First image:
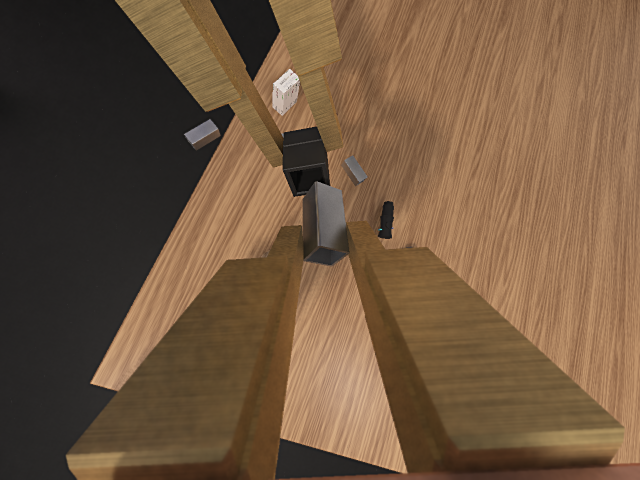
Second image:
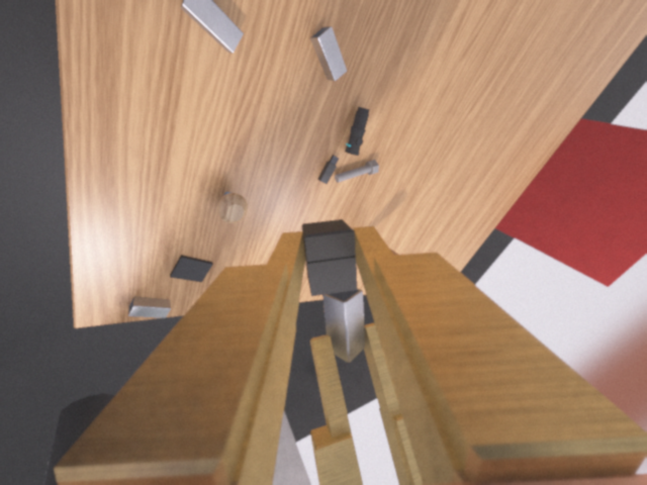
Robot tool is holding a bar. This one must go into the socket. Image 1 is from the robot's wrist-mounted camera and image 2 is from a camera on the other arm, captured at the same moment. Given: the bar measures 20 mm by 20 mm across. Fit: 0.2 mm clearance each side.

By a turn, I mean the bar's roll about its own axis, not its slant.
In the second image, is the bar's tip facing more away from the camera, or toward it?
toward
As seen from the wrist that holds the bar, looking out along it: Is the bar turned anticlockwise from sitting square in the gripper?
no
